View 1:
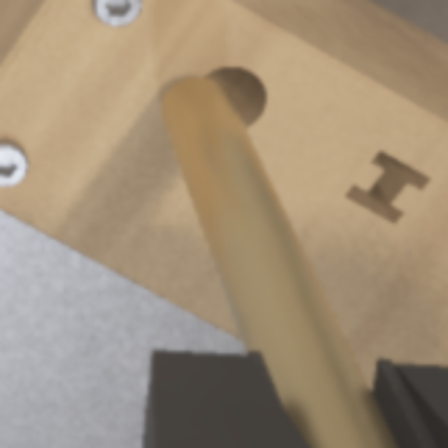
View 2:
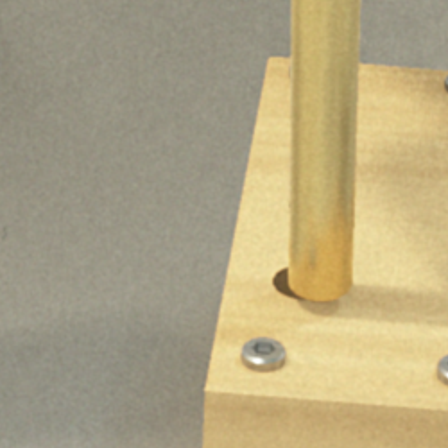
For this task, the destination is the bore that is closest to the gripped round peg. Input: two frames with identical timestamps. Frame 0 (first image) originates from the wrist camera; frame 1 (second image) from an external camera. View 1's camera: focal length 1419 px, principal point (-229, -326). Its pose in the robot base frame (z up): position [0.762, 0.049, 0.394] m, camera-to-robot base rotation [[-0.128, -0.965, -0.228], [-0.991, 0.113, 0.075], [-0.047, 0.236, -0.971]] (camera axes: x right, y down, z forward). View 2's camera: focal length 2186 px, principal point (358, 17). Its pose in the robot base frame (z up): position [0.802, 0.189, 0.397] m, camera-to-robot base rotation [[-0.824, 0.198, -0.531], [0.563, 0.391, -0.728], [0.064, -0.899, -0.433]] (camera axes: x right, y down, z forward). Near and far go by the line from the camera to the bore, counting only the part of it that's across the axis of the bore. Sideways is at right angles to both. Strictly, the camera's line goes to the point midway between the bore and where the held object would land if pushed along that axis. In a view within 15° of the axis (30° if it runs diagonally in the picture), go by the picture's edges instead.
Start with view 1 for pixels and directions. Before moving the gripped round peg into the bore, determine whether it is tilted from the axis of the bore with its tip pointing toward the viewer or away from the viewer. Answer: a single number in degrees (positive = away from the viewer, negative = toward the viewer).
5.1

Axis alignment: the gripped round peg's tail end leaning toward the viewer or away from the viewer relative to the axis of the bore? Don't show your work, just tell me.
Toward

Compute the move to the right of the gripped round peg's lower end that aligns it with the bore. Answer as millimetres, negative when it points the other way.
3.3

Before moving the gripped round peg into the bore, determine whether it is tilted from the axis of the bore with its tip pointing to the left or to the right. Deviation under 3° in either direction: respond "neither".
neither
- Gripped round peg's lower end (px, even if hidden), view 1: (196, 107)
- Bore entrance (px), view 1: (229, 99)
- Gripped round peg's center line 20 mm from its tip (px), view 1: (241, 217)
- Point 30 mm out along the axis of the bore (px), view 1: (330, 299)
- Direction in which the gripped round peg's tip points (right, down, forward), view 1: [0.10, -0.16, 0.98]
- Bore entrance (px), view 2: (305, 282)
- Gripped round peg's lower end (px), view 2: (320, 286)
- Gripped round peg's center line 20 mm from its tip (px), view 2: (323, 134)
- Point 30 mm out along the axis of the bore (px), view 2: (320, 42)
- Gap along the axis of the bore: 1.7 mm
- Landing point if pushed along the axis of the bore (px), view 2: (319, 299)
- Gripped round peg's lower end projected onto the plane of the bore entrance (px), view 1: (192, 98)

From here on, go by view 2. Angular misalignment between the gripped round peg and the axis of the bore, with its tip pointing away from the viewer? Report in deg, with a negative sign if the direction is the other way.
4.7

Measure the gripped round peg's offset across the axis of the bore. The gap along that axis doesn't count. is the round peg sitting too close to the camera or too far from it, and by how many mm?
too close to the camera, 3.2 mm

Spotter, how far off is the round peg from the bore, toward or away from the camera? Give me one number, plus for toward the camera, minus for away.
+3.2 mm
